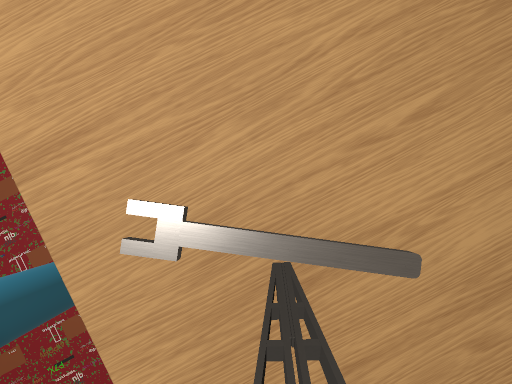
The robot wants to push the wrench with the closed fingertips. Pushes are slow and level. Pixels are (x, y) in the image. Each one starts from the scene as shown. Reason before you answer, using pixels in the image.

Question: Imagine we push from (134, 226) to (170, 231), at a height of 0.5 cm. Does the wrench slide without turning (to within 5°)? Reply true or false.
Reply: Center of mass: (258, 243)
The line of the push goes through the center of mass.
That leaves almost no lever to turn it.
Answer: true

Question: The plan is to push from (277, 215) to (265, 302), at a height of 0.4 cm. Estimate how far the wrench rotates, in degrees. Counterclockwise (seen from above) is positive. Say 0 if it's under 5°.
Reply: Center of mass: (258, 243)
Looking along the push, its line passes 1.4 cm left of the center of mass.
Pushing on the left turns it clockwise.
Answer: -30

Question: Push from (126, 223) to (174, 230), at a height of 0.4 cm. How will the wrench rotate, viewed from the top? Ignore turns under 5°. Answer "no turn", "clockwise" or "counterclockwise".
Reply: Center of mass: (258, 243)
Looking along the push, its line passes 0.1 cm left of the center of mass.
That leaves almost no lever to turn it.
Answer: no turn

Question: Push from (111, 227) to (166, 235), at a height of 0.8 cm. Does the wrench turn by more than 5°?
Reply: Center of mass: (258, 243)
Looking along the push, its line passes 0.4 cm right of the center of mass.
That leaves almost no lever to turn it.
Answer: No
